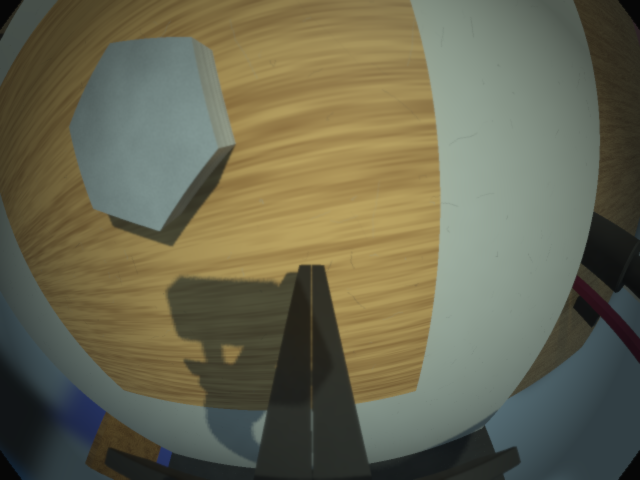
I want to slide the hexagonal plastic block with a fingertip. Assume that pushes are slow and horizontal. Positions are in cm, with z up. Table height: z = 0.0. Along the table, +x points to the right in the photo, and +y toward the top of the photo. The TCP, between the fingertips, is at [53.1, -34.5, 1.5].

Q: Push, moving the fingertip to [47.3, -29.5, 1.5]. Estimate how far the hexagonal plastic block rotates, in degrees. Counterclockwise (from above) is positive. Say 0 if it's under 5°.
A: 0

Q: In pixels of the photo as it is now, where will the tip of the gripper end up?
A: [165, 162]

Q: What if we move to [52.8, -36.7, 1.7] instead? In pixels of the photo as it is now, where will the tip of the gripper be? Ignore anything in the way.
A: [305, 312]

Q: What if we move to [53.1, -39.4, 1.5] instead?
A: [313, 342]
